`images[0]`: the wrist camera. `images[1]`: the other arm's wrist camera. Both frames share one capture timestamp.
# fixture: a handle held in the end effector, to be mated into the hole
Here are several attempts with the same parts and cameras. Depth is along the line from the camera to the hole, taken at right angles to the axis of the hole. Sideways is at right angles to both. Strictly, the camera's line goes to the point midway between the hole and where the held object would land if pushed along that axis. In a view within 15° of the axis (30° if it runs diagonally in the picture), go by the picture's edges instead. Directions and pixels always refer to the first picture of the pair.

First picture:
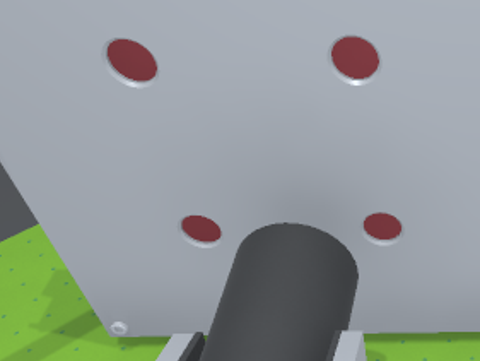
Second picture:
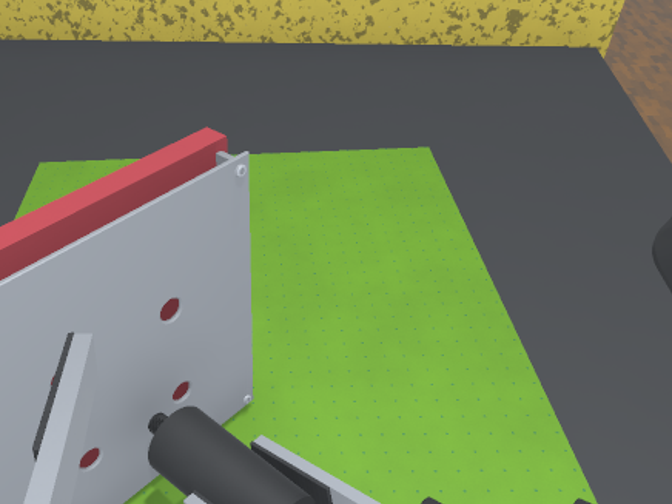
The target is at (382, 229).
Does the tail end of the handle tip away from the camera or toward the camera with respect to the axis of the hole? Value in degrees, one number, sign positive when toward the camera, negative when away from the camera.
5

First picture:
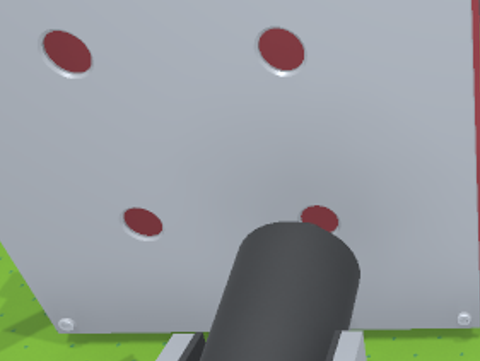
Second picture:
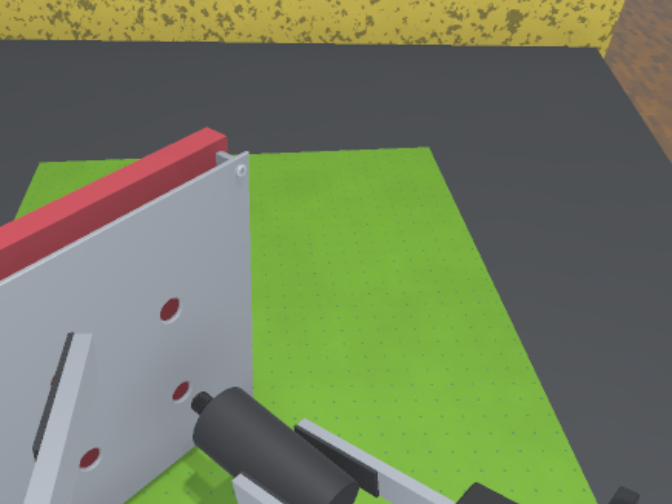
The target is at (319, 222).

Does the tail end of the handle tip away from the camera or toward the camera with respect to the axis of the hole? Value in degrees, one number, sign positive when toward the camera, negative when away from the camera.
0
